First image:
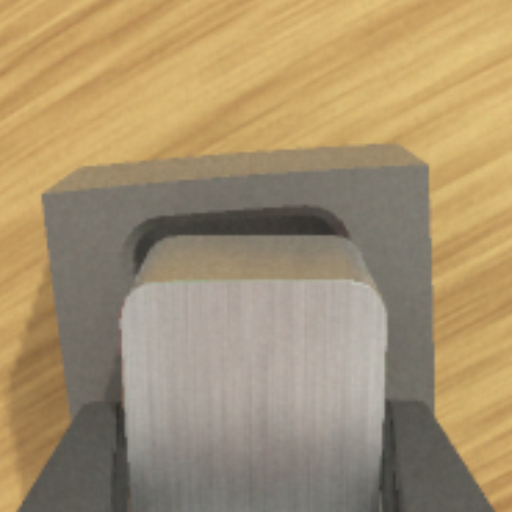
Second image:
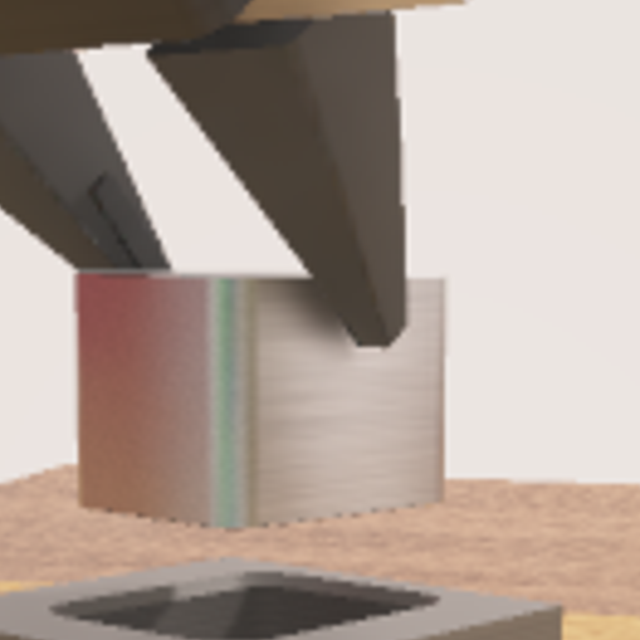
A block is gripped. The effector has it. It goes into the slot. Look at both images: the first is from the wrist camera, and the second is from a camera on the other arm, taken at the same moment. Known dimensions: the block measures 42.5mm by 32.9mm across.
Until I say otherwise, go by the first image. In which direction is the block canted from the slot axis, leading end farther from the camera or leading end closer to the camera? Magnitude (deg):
0°

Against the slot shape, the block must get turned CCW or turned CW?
CCW

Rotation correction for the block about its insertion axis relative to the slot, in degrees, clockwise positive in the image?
-4

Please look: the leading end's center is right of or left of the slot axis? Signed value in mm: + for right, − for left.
+1.8

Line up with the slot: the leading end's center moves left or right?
left

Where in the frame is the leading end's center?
[254, 370]

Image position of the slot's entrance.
[243, 350]

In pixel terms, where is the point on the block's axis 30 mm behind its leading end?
[254, 442]

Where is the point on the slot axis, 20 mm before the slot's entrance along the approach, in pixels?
[242, 388]

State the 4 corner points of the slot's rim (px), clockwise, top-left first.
[128, 230], [338, 214], [350, 463], [156, 477]

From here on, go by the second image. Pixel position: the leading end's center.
[264, 503]

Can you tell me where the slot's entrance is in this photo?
[249, 603]

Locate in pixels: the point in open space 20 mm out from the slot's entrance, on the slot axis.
[249, 458]

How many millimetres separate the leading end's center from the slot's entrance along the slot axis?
14.0 mm

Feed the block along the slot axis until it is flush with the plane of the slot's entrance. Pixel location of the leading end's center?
[263, 604]

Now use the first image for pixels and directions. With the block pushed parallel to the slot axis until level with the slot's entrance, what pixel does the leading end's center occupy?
[254, 345]
